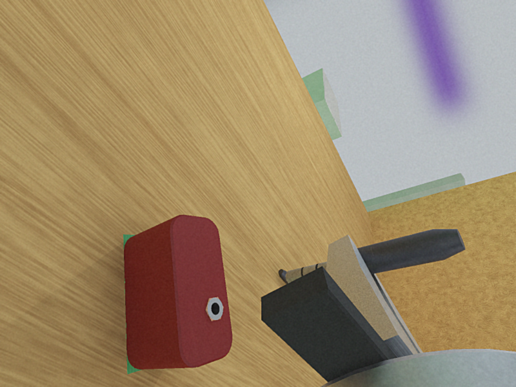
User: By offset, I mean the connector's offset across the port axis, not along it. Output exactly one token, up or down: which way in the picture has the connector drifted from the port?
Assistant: up

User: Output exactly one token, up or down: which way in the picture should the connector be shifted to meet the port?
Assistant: down

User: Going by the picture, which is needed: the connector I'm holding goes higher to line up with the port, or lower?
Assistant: lower

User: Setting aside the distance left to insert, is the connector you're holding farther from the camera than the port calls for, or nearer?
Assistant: Nearer

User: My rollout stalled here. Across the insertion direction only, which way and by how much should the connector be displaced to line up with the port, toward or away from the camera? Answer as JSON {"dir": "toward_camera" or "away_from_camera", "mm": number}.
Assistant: {"dir": "away_from_camera", "mm": 8}
